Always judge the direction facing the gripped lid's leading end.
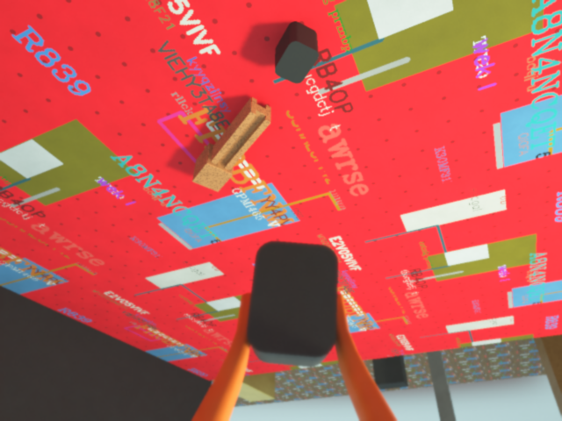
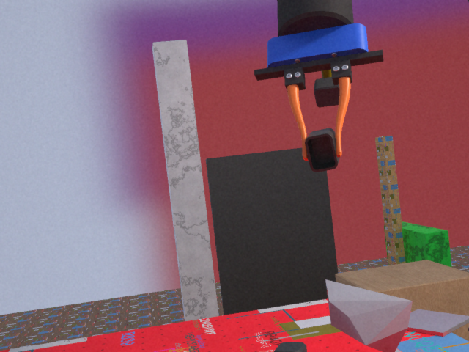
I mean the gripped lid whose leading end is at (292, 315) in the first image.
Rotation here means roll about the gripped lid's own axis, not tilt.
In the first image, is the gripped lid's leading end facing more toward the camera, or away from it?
Away
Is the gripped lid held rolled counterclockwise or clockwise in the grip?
Counterclockwise
